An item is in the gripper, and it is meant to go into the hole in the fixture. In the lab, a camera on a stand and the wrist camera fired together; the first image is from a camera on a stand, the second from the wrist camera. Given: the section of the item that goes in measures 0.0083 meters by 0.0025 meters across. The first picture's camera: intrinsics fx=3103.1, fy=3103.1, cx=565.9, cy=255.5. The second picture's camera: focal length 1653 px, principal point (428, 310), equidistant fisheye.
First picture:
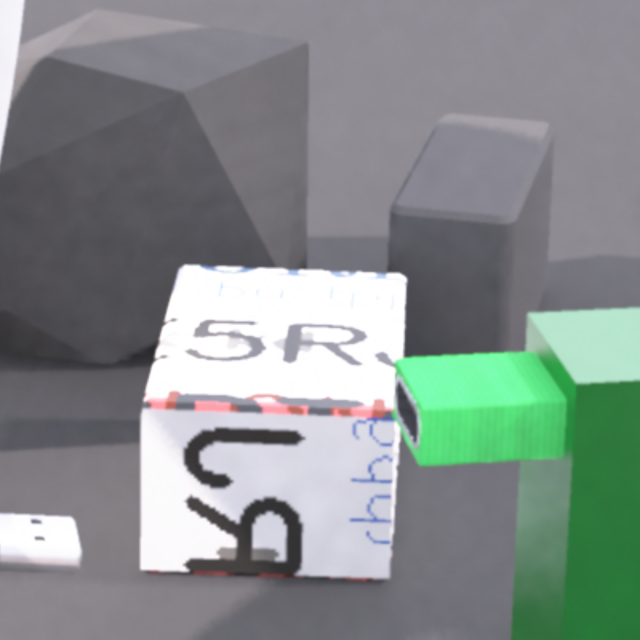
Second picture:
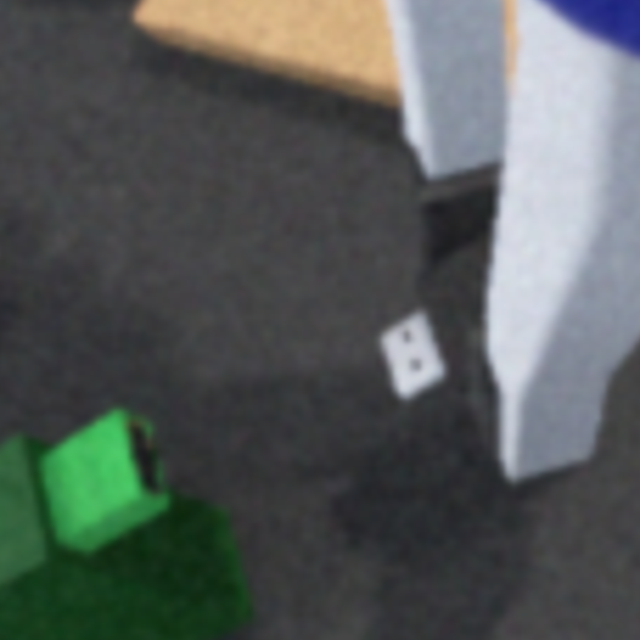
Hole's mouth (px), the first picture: (407, 411)
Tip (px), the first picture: (76, 546)
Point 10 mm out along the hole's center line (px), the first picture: (291, 418)
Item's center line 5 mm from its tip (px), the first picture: (16, 543)
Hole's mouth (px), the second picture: (144, 457)
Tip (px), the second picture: (395, 367)
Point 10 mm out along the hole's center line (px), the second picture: (211, 417)
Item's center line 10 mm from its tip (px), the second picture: (465, 324)
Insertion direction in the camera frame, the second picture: [-0.82, 0.48, 0.32]
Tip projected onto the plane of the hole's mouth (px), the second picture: (200, 479)
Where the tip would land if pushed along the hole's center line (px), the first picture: (403, 524)

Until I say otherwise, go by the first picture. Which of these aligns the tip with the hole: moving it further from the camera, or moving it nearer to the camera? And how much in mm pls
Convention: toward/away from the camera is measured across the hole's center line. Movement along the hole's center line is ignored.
Nearer, 4 mm

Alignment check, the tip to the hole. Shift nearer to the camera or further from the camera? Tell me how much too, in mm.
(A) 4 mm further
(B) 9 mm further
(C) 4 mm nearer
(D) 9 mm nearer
C

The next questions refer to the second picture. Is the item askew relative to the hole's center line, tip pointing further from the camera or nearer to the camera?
Further

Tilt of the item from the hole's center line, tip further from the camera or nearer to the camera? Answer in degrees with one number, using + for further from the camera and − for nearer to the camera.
7
